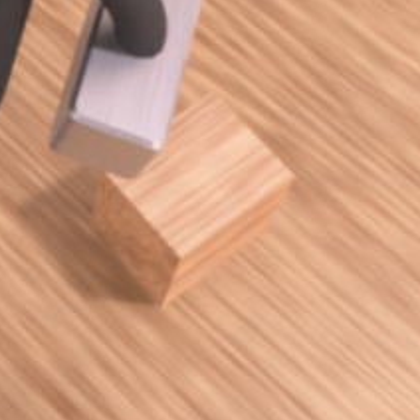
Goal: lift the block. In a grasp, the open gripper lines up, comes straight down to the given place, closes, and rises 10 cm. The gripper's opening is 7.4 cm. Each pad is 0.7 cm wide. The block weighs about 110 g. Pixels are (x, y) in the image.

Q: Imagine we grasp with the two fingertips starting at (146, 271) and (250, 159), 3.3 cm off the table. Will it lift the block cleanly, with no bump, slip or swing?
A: Yes
